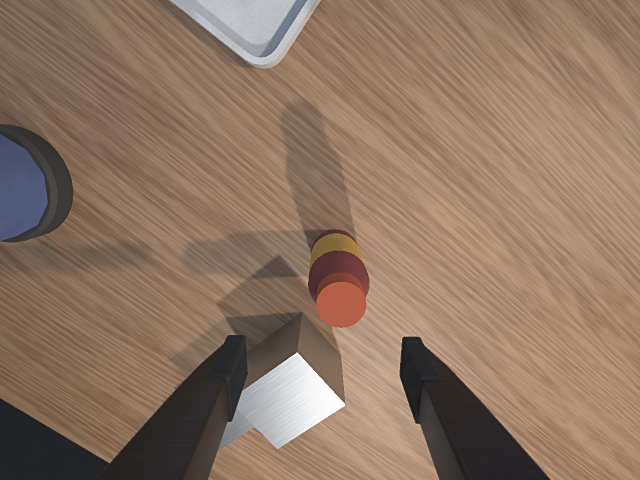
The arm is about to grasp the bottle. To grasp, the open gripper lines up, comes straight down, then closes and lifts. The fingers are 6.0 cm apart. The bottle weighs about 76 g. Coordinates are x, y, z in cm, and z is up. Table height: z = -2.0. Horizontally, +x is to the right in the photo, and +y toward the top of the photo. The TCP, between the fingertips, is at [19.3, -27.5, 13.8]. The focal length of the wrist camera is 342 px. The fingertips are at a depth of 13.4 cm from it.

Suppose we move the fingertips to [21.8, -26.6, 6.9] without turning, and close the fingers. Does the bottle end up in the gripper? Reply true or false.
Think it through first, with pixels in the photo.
Open fingertips: [315, 271] and [419, 272]
Their height above the table: 8.9 cm
Way in: clear.
The fingers overlap it by 1.2 cm from their tips.
They only catch its edge, so the first finger pushes it aside.
Answer: false
